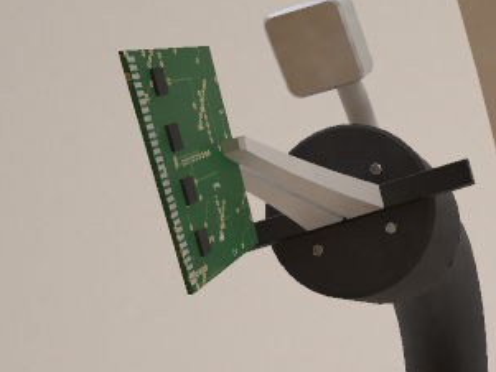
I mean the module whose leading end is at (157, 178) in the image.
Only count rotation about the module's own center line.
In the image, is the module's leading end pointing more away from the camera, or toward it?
toward
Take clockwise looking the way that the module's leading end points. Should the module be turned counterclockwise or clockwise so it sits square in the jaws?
clockwise
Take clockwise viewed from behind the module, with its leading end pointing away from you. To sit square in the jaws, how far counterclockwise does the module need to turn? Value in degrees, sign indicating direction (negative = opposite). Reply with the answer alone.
-9
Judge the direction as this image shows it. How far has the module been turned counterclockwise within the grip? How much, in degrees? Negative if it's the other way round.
-9
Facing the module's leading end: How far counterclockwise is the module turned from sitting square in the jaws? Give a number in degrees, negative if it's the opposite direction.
-9
